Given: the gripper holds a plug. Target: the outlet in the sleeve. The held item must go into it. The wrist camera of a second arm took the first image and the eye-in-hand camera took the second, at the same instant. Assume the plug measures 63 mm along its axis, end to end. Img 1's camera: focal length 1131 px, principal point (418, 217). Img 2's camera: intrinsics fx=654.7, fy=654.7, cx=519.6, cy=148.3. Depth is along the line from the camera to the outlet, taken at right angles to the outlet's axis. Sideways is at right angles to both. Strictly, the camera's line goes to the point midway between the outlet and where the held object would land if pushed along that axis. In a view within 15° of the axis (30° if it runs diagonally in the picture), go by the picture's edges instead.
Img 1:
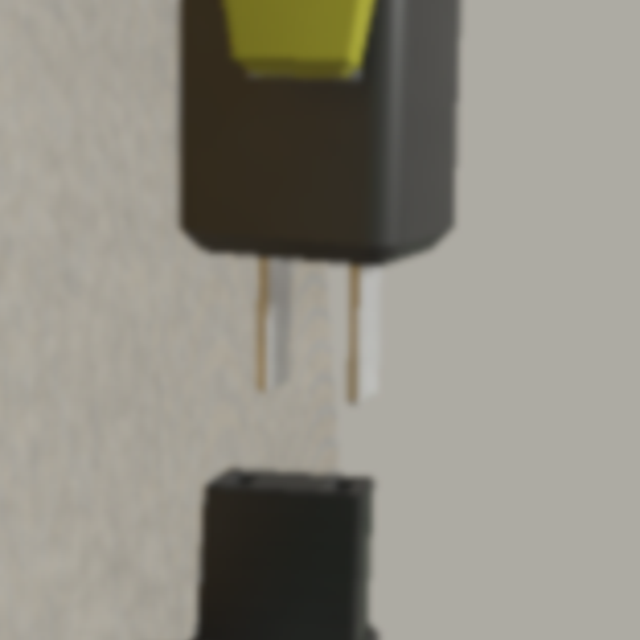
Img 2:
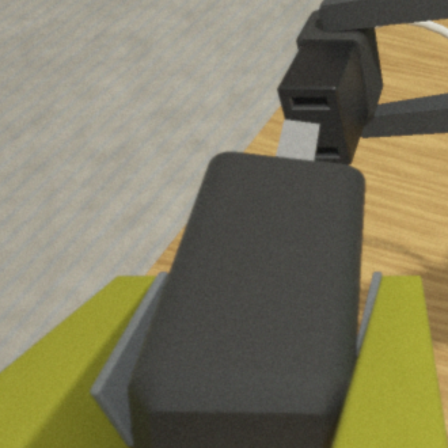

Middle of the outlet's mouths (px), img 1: (291, 480)
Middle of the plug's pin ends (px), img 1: (317, 393)
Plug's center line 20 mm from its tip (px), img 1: (320, 238)
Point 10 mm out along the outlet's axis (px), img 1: (295, 401)
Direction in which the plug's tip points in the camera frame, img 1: [-0.03, 0.99, 0.11]
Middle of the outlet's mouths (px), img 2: (315, 128)
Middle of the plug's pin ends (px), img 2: (299, 150)
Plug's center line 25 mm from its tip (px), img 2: (281, 243)
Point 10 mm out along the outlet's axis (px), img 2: (302, 158)
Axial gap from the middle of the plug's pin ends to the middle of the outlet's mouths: 11.3 mm
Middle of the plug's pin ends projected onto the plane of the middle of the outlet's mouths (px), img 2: (313, 117)
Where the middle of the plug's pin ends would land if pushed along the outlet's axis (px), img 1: (313, 481)
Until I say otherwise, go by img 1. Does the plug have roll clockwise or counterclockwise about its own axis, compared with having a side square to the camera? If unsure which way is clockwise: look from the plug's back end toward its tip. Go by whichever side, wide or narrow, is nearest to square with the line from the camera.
Clockwise
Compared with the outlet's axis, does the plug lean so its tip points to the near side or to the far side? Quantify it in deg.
8° to the far side
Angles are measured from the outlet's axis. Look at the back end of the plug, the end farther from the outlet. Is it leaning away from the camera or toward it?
Toward it
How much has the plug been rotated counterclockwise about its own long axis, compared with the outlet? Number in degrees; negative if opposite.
-16
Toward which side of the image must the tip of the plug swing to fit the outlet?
Left
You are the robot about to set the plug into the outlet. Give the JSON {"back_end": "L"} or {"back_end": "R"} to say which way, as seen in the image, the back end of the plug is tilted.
{"back_end": "L"}
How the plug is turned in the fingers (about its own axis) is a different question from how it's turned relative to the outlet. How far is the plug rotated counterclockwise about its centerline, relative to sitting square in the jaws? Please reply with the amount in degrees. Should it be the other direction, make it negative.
-16
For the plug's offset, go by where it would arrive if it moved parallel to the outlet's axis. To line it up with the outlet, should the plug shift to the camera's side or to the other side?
the other side
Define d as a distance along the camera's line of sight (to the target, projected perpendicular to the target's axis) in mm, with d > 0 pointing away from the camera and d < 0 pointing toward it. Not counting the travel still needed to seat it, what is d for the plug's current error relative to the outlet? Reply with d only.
-0.7
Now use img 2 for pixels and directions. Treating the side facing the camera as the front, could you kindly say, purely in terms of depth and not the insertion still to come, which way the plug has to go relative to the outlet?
Toward the back
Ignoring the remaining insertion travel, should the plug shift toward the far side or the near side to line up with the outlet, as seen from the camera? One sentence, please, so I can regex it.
It should shift toward the far side.
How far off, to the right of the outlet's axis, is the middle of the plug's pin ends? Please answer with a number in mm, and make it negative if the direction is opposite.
-1.2
